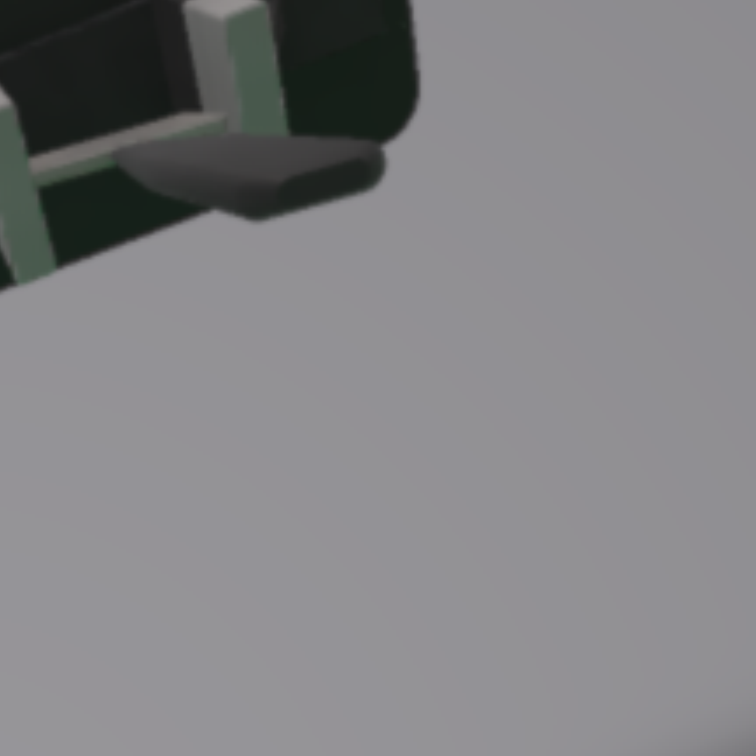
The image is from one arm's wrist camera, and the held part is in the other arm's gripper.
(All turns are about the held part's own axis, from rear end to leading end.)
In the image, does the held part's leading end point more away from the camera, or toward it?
Toward

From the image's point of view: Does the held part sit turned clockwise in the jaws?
Yes
